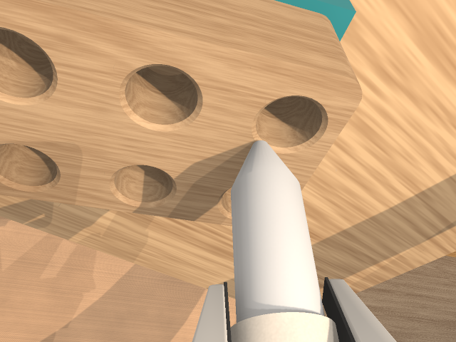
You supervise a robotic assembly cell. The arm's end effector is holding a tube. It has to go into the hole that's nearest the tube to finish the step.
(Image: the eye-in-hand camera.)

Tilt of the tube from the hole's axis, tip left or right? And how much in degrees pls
right, 1.2 degrees
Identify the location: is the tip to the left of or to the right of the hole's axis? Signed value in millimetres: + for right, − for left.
-13.8
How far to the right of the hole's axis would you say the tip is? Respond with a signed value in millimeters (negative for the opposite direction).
-13.8
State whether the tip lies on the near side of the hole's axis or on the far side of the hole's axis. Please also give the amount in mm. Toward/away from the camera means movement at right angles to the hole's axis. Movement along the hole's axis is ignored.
far side, 6.5 mm
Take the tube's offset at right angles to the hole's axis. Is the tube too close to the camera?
No.
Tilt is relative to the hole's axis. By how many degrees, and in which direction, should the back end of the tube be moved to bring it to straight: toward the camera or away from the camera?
2.9°, toward the camera
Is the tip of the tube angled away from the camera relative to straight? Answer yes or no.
no
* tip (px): (260, 145)
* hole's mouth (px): (289, 126)
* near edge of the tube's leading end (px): (258, 140)
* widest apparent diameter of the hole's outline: 68 px
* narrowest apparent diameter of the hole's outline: 49 px
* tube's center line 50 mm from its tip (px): (271, 248)
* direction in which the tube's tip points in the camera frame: [-0.03, -0.77, 0.63]
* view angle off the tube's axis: 47.3 degrees
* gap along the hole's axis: 1.4 mm
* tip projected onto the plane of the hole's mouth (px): (259, 143)
